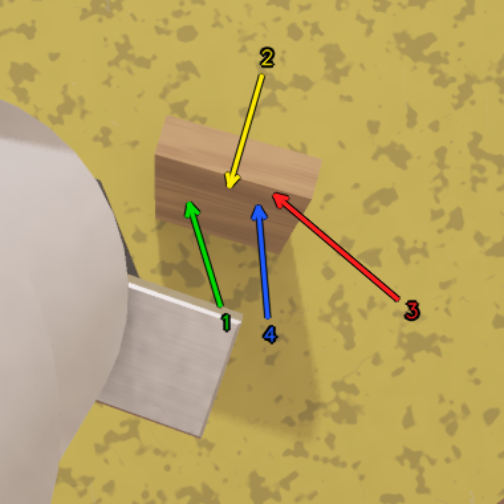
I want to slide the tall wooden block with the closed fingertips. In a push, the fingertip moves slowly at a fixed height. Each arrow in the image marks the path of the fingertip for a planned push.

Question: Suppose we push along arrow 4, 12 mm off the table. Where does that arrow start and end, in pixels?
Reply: From [267, 317] to [258, 207]

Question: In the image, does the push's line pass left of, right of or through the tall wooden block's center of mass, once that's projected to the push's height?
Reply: Right of it

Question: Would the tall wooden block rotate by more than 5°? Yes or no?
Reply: Yes
